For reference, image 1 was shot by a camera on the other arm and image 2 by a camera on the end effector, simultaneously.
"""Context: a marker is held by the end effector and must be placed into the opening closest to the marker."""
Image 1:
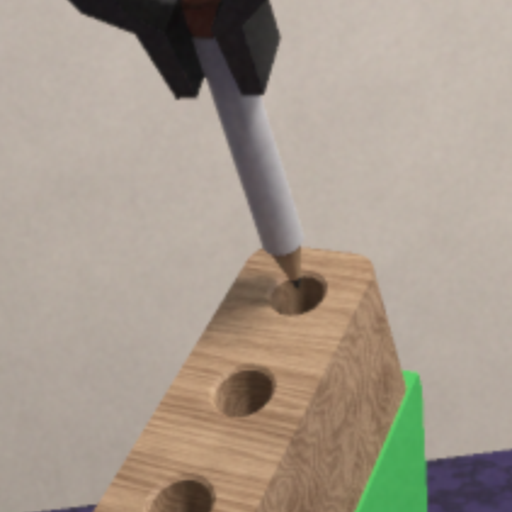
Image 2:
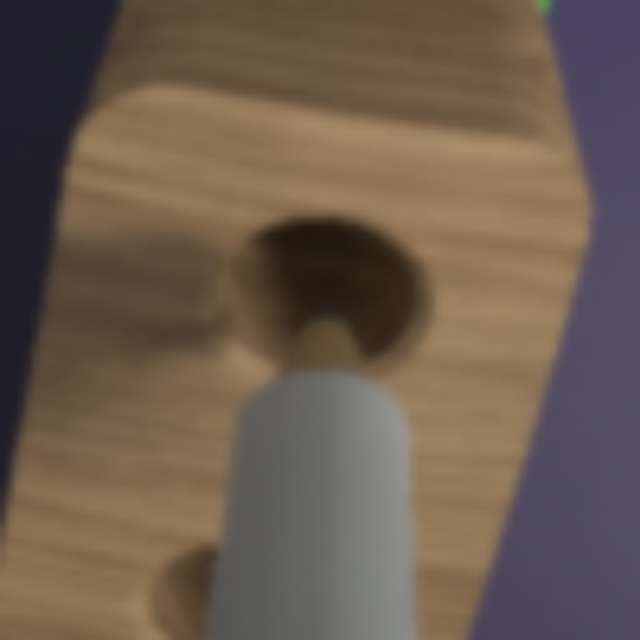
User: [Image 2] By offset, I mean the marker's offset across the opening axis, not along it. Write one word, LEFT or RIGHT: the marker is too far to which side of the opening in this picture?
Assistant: RIGHT
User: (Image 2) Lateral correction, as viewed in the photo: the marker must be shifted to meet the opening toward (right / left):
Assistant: Left
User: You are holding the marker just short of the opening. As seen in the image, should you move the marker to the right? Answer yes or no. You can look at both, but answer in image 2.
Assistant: No
